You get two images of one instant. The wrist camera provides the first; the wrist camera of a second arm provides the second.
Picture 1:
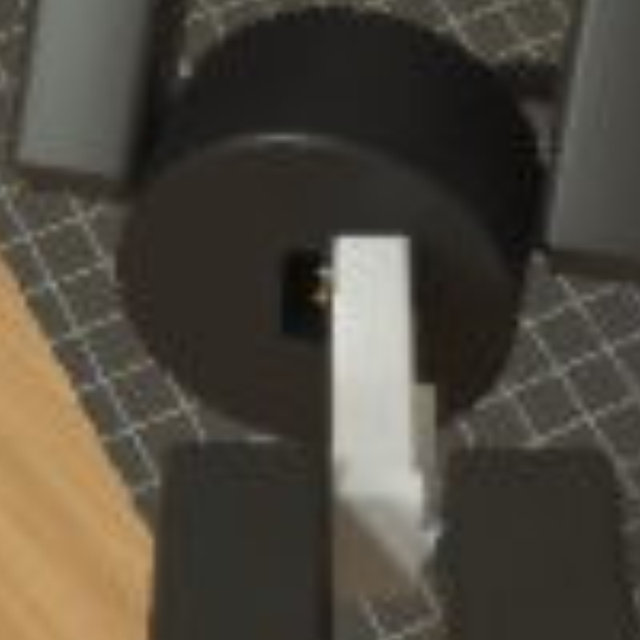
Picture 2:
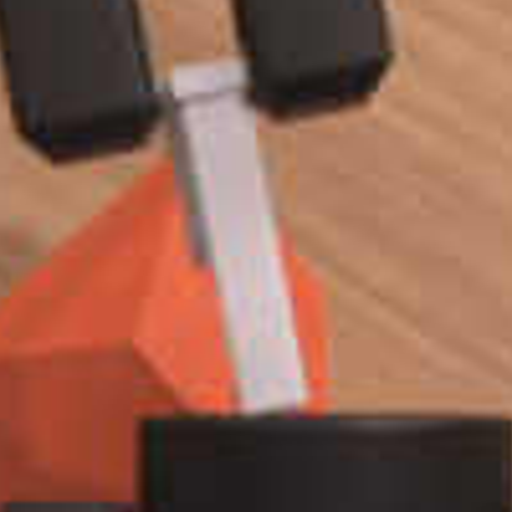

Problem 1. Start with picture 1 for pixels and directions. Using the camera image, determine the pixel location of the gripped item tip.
(370, 278)
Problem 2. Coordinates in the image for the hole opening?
(319, 299)
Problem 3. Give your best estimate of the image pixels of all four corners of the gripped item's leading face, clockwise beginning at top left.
(336, 233), (408, 234), (403, 321), (333, 320)
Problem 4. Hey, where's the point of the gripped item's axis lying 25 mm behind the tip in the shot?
(375, 542)
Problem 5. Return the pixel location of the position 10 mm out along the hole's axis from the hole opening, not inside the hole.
(290, 393)
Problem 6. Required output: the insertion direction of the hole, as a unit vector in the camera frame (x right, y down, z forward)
[0.22, -0.67, 0.71]
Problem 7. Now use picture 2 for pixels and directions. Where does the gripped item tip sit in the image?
(272, 410)
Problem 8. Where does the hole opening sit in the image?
(319, 416)
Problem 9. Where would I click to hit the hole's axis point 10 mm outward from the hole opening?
(319, 286)
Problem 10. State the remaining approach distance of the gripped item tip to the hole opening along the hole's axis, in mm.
0.5 mm
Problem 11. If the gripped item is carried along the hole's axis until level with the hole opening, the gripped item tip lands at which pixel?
(272, 417)
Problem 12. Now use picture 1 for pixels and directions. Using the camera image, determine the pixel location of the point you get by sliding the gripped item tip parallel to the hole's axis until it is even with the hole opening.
(371, 273)
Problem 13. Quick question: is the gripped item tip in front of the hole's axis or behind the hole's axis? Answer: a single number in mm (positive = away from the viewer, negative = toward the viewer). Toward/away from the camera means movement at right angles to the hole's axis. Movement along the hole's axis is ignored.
-3.8
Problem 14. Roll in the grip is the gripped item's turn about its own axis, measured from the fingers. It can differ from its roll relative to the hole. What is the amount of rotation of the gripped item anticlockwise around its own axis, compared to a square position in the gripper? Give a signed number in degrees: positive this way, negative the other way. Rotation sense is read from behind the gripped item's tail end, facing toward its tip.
0
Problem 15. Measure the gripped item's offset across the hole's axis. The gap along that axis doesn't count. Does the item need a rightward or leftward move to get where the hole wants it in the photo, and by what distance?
Leftward, 3.1 mm
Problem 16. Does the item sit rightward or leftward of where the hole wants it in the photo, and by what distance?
Rightward, 3.1 mm
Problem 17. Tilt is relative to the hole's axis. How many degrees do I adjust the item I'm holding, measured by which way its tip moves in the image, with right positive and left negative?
11°
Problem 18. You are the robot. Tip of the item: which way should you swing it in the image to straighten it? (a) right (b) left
a
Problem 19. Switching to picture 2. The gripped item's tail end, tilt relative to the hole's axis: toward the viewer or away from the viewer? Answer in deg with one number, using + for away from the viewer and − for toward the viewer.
-1
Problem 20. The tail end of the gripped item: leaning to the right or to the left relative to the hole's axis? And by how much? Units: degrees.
Left, 11°
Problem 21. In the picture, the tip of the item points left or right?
right
